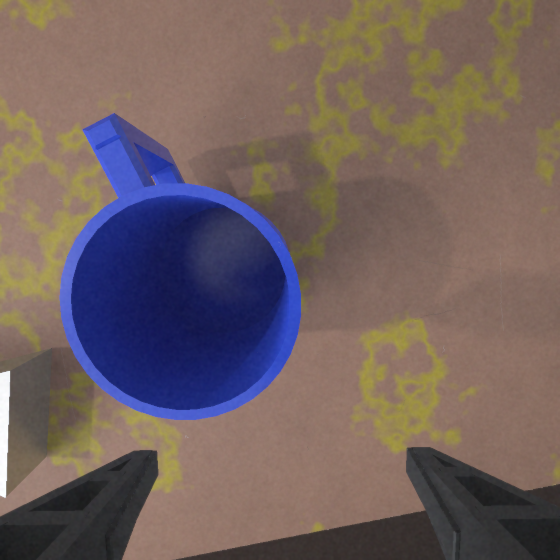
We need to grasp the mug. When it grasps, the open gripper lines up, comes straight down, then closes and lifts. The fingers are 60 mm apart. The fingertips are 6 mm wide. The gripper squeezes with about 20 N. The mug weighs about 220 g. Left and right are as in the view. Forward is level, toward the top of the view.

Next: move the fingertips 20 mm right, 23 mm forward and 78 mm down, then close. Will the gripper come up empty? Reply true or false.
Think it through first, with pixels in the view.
Open fingertips: [256, 305] and [397, 303]
Their height above the table: 53 mm
Way in: clear.
The fingers overlap it by 45 mm from their tips.
Width at the pads: 6 mm
Once gripped, the pads press on it head-on.
Weight: about 220 g
Center of mass: [204, 268], 40 mm horizontally from the middle of where it's gripped
The pads can hold that.
Answer: false
